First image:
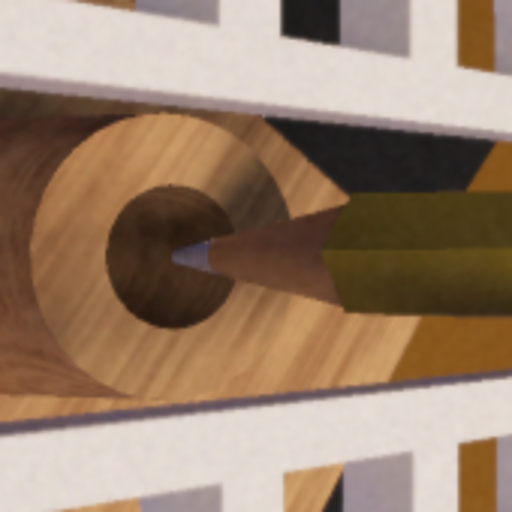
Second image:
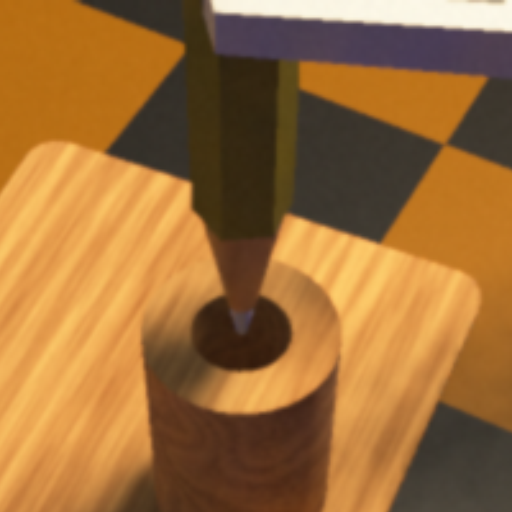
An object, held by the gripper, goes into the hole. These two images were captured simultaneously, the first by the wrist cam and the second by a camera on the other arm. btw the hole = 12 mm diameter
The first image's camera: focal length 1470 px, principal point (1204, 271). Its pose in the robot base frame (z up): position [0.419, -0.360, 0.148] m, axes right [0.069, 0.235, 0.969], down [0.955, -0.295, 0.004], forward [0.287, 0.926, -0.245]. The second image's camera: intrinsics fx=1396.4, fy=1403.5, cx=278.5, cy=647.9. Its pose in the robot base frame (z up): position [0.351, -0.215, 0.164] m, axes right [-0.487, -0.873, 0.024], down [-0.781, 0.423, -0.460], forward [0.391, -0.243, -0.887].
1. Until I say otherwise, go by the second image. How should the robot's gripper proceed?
It's lined up and straight, so slide it straight in.
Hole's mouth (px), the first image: (175, 256)
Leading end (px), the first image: (177, 256)
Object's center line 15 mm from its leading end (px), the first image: (326, 256)
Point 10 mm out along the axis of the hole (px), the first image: (274, 257)
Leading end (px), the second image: (241, 330)
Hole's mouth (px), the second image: (241, 331)
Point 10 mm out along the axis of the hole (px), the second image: (241, 271)
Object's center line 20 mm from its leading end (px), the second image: (242, 204)
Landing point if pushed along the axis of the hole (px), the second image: (241, 331)
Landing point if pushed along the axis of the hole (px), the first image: (175, 256)
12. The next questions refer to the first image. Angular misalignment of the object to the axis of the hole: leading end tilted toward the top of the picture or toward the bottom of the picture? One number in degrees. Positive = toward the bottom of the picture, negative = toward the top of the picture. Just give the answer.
0
